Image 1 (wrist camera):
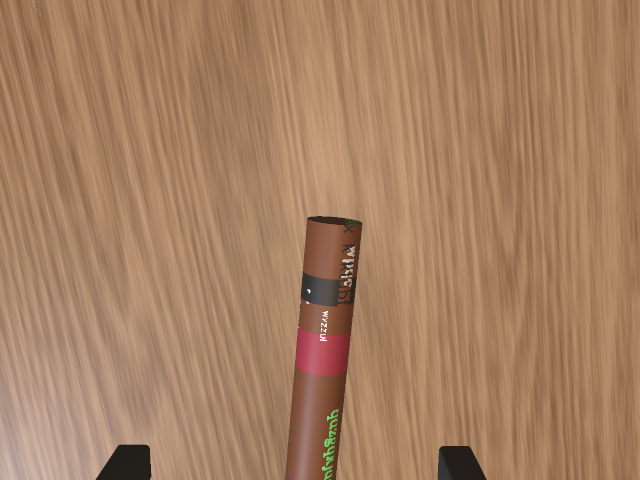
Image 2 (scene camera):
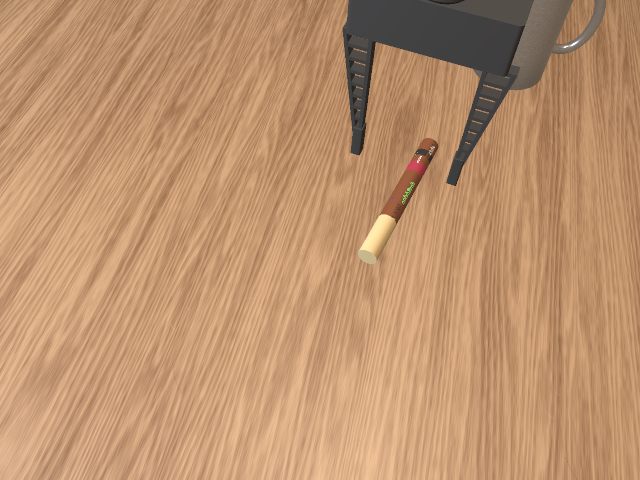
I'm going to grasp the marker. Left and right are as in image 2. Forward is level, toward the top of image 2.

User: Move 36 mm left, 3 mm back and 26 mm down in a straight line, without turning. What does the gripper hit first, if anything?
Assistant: The marker
